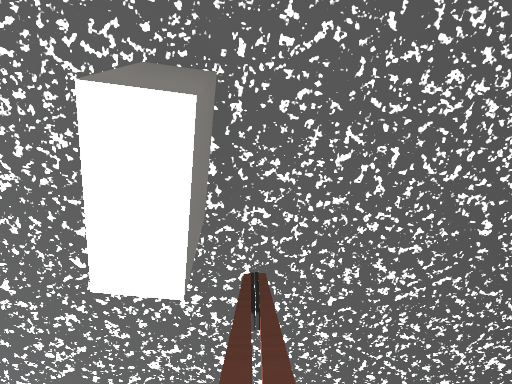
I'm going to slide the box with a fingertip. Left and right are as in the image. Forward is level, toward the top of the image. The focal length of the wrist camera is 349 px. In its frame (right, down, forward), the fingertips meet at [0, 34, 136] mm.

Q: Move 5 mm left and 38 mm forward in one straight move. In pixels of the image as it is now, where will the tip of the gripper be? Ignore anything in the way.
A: [240, 190]

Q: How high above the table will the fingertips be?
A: 34 mm

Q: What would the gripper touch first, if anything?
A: Nothing

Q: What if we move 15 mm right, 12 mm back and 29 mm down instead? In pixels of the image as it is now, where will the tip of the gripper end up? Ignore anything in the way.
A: [286, 260]

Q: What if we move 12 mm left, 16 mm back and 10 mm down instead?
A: [226, 294]

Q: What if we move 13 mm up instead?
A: [255, 302]
